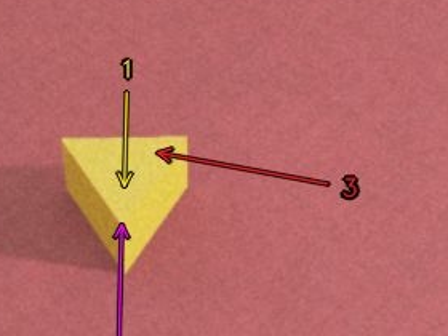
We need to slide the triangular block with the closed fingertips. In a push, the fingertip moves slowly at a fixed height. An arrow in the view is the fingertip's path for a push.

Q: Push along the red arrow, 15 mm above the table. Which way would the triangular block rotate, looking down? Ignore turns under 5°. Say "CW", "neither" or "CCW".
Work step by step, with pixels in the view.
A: The push goes from (328, 184) to (158, 152).
In the view, it goes mostly left.
The center of mass is at (124, 190). Projected to the push's height, it's at (124, 179).
The push's line passes above the center of mass.
Pushing left, above the center of mass, turns it counterclockwise.
Answer: CCW
